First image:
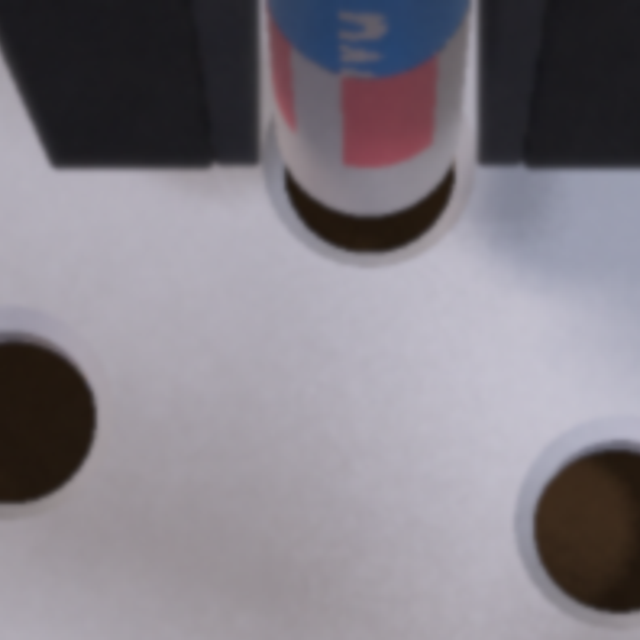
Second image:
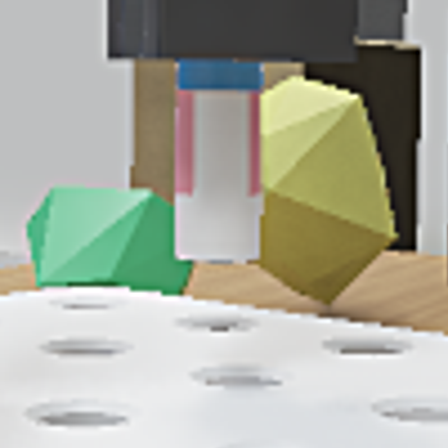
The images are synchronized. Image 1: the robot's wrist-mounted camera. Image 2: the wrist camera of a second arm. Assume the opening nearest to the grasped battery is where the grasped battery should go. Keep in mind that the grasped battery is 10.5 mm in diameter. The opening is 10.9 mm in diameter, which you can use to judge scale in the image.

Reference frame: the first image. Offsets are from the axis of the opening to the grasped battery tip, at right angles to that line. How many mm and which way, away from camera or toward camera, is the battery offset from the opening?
3.3 mm toward the camera.

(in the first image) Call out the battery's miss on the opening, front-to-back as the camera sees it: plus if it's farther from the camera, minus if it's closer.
-3.3 mm
